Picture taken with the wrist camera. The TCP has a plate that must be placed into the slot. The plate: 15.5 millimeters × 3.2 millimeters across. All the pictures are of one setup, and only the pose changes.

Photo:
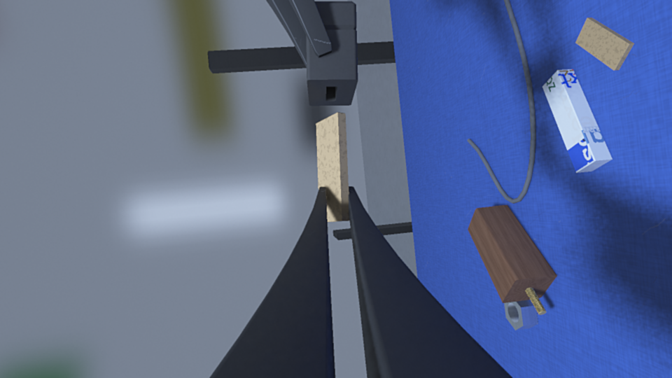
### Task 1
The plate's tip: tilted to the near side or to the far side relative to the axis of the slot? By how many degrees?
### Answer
Far side, 2 deg
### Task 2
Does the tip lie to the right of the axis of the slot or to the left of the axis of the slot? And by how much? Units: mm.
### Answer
Left, 1 mm
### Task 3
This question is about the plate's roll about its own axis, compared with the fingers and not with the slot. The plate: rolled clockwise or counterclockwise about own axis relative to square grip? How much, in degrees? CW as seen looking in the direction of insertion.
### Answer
Clockwise, 29 deg
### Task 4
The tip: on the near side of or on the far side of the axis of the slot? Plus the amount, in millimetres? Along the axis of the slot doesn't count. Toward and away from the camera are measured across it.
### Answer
Far side, 7 mm
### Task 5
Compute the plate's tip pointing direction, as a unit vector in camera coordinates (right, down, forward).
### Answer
[-0.04, -0.99, 0.10]

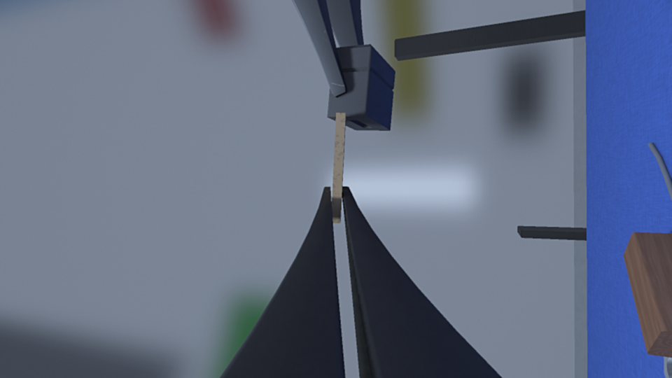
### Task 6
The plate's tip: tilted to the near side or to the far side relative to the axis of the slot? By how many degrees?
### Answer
Far side, 1 deg
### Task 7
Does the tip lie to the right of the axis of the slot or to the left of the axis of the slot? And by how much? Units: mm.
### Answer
Left, 7 mm
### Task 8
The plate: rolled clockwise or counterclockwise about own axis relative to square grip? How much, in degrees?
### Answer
Counterclockwise, 4 deg
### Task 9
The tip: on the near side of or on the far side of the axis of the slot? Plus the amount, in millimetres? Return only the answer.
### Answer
Near side, 13 mm
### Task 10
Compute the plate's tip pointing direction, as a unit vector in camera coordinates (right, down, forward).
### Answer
[0.05, -1.00, 0.02]

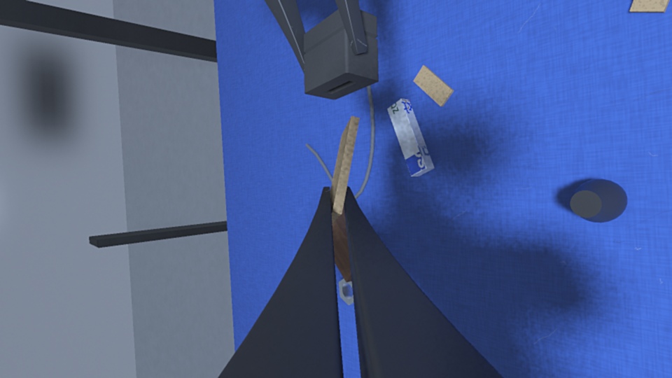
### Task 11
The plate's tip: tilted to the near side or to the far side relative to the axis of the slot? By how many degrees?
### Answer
Far side, 18 deg
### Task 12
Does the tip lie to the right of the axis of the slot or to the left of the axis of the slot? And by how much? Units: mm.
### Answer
Right, 4 mm
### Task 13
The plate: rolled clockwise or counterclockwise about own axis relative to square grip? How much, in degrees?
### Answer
Clockwise, 11 deg
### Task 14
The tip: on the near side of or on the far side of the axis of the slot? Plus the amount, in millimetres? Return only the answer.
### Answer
Near side, 2 mm
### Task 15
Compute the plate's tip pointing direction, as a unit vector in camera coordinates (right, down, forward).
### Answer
[0.18, -0.91, 0.37]

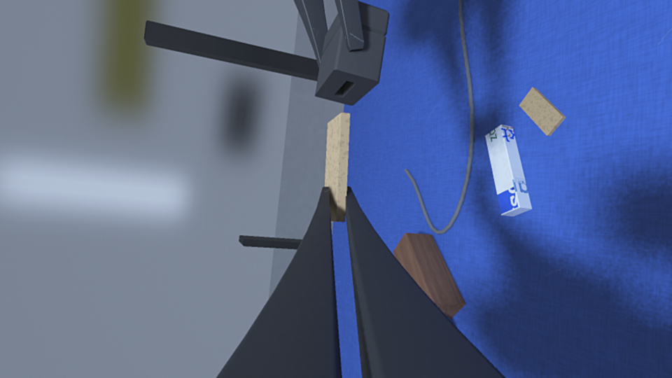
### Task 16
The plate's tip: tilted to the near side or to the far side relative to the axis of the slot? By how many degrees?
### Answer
Near side, 2 deg
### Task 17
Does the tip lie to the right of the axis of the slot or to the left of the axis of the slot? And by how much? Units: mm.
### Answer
Left, 1 mm
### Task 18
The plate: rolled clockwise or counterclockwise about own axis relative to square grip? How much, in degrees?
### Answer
Clockwise, 16 deg
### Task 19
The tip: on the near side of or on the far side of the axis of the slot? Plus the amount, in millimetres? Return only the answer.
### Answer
Far side, 2 mm
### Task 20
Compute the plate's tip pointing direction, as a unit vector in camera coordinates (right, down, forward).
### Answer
[0.05, -0.99, 0.09]

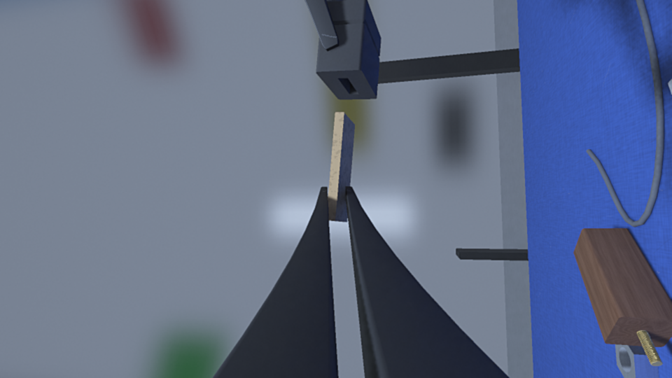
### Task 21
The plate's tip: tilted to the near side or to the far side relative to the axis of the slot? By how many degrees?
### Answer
0 deg
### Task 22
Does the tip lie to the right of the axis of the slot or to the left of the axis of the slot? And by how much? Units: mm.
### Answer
0 mm
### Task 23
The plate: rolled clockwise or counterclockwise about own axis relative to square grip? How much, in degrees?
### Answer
Counterclockwise, 19 deg
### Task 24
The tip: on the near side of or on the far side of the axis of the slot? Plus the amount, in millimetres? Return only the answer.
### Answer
0 mm
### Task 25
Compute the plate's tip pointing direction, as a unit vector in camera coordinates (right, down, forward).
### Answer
[0.08, -0.99, 0.09]

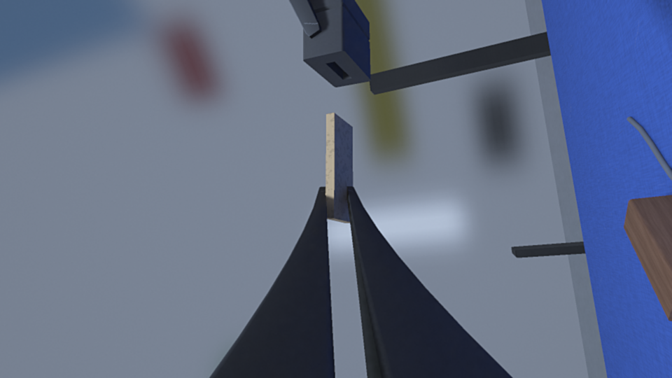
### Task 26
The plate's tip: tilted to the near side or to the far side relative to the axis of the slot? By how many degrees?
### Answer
Far side, 4 deg
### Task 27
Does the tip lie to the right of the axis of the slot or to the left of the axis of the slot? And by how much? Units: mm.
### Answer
0 mm
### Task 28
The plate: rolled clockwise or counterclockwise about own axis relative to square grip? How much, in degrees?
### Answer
Counterclockwise, 29 deg
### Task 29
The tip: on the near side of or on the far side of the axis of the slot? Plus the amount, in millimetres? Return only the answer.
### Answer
0 mm
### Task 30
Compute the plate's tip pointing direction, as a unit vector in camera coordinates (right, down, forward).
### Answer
[0.00, -0.98, 0.20]

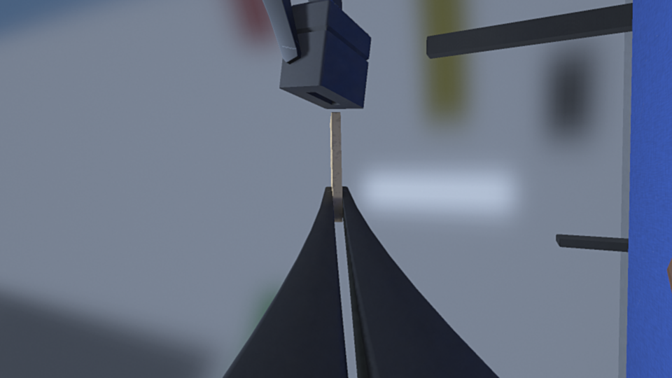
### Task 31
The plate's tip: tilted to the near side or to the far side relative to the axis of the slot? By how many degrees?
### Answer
Far side, 4 deg
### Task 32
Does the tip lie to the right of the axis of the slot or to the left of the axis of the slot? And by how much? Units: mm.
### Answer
Right, 5 mm
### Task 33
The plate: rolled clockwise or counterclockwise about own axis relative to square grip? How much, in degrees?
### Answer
0 deg
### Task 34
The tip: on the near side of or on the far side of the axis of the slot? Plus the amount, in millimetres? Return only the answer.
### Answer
Far side, 12 mm
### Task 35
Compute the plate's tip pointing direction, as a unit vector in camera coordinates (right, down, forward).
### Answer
[-0.02, -1.00, 0.07]
